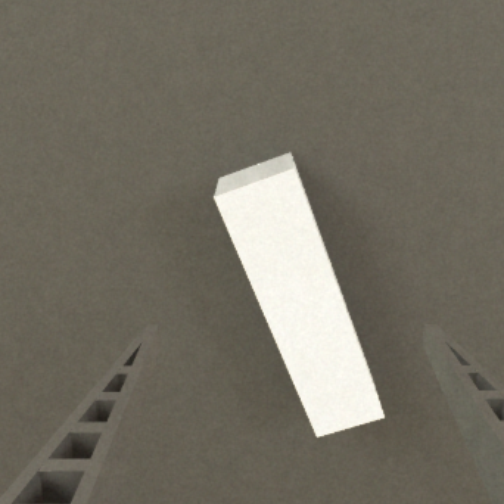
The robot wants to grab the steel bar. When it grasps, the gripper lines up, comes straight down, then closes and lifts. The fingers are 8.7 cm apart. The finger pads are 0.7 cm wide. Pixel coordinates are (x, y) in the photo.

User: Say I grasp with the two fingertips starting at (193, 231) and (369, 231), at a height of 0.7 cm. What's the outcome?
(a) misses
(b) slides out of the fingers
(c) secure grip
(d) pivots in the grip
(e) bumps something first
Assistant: d
